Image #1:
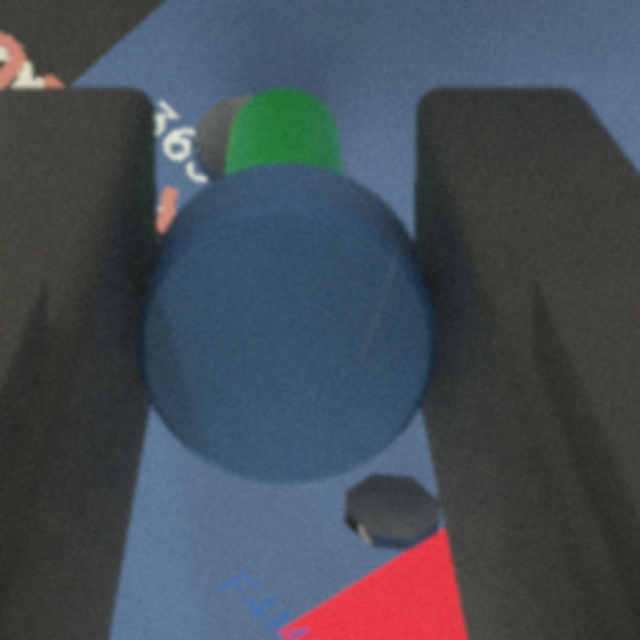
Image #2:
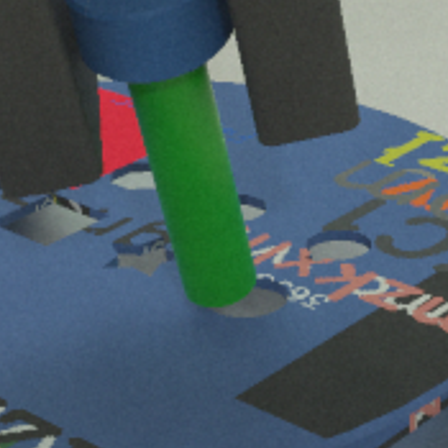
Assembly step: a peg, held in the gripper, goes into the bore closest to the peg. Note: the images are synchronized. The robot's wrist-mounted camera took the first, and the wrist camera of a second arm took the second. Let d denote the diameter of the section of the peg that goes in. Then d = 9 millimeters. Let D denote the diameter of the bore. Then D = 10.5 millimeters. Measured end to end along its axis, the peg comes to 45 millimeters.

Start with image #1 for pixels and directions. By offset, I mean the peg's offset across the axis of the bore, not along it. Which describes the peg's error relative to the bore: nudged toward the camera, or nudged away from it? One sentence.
It's nudged toward the camera.
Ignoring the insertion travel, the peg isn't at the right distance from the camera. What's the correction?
Move it farther from the camera.
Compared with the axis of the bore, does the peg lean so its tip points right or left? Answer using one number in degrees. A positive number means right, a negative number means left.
-4.3
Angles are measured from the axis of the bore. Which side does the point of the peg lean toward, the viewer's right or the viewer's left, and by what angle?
The viewer's left, 4.3°
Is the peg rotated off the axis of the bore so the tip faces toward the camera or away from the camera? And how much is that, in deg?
Away, 16.5°
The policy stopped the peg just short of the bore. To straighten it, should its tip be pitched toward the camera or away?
Its tip should be pitched toward the camera.
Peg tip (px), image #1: (284, 141)
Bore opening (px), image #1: (254, 150)
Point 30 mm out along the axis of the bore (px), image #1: (182, 360)
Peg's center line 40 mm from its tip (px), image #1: (286, 315)
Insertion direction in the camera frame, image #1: [0.15, -0.48, 0.86]
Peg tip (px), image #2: (220, 281)
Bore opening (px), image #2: (246, 296)
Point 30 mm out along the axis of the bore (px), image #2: (235, 70)
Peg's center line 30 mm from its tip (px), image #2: (169, 85)
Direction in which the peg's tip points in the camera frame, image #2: [0.18, 0.77, 0.61]
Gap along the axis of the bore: 4.2 mm
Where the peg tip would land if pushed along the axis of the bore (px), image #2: (221, 311)
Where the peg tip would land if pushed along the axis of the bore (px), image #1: (291, 117)
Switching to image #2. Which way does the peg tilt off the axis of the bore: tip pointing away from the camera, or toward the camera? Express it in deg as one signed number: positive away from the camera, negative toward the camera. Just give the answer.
+15.0
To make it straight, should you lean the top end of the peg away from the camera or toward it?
away
